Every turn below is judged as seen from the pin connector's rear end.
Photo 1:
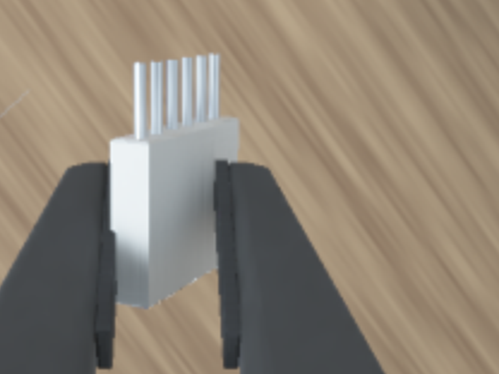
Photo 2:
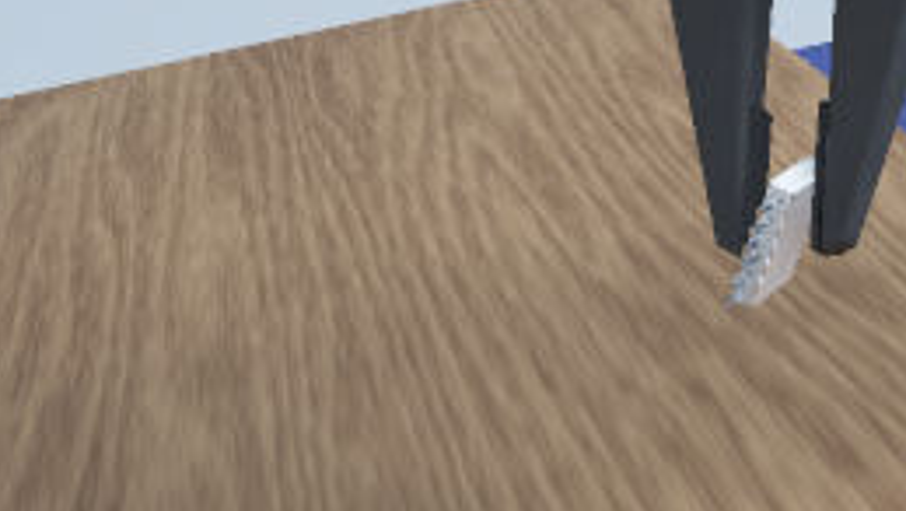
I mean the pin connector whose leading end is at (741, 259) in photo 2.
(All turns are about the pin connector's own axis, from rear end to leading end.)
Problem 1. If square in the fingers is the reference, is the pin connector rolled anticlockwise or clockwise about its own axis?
anticlockwise

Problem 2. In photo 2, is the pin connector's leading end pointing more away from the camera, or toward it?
toward
